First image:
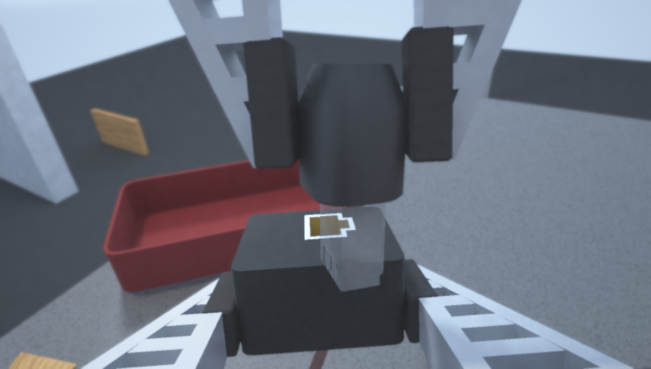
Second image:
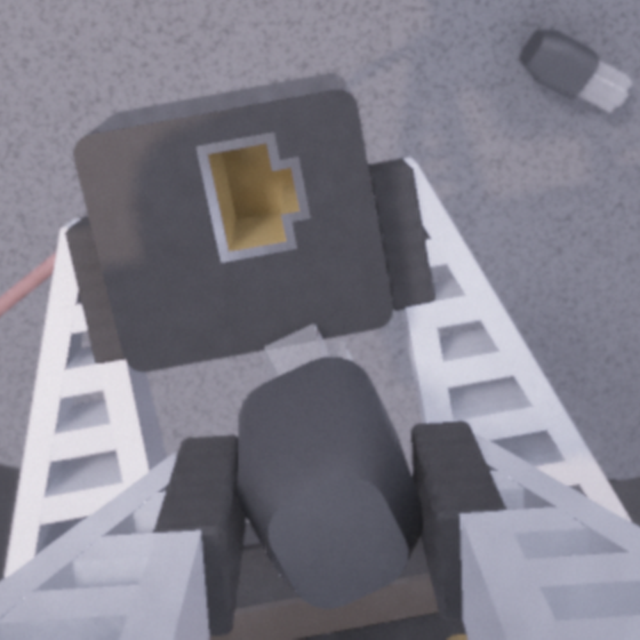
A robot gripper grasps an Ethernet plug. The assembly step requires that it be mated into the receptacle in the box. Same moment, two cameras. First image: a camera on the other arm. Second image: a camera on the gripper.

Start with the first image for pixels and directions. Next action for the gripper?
Tilt the Ethernet plug's rear end 3.0° to the left, pivoting on its tip. Turn it 14.4° clockwise, as seen from its rear end. Move the Ethernet plug 4.2 mm to the left and 22.7 mm further from the camera. Then guide it straight in.
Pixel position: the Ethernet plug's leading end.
(348, 272)
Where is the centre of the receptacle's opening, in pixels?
(324, 225)
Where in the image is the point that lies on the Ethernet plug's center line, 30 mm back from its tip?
(351, 96)
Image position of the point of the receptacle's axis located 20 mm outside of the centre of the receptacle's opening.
(319, 139)
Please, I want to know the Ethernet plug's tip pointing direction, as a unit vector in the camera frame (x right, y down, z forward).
[0.00, 0.96, 0.27]
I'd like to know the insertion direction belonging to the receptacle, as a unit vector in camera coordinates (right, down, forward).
[0.05, 0.96, 0.27]
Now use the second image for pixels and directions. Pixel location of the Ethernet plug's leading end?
(309, 374)
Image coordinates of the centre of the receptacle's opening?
(247, 198)
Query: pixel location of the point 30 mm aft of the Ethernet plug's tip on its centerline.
(333, 512)
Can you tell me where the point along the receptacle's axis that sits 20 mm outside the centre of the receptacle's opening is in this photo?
(237, 247)
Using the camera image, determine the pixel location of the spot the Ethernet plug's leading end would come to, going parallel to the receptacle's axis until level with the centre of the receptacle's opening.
(309, 373)
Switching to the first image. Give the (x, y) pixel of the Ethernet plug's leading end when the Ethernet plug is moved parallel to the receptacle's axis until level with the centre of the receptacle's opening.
(348, 274)
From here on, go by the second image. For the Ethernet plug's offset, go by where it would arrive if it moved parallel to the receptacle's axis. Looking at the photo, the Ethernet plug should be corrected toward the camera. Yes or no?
Yes
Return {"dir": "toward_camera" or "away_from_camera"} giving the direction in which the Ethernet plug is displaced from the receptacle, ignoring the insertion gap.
{"dir": "away_from_camera"}
